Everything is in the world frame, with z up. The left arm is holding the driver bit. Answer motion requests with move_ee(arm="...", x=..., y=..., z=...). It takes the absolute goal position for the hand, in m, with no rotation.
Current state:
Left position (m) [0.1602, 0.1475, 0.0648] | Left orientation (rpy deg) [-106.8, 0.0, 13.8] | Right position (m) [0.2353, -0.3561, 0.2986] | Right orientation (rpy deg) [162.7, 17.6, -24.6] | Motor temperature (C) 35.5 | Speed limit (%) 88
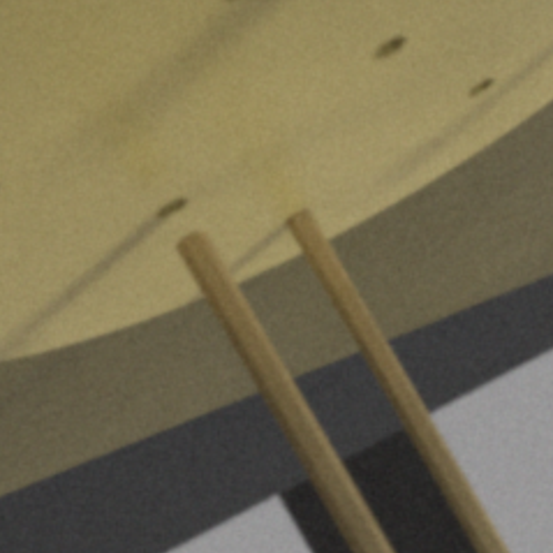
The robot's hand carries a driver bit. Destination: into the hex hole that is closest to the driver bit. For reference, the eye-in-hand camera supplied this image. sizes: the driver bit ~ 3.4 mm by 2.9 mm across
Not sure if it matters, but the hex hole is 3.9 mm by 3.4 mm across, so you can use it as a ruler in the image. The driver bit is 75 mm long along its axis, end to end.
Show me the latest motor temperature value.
35.5 C

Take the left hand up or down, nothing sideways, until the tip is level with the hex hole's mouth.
move_ee(arm="left", x=0.1602, y=0.1475, z=0.0613)
